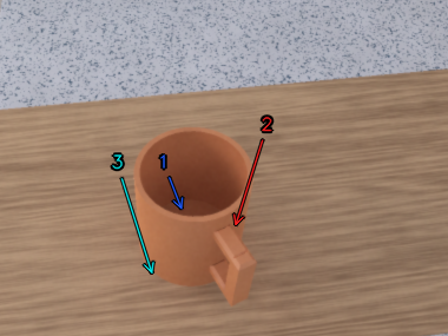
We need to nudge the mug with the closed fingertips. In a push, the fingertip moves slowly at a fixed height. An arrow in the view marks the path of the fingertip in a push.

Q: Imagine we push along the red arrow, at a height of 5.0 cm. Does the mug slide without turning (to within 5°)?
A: No
